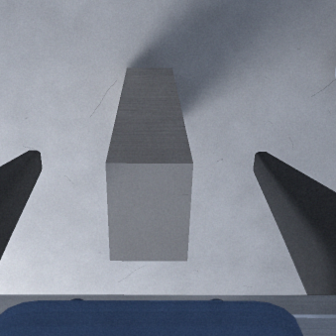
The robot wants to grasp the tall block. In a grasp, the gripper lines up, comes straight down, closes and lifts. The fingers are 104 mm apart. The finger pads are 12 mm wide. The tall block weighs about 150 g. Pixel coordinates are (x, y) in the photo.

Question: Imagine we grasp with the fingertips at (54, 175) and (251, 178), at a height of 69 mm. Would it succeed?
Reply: Yes.
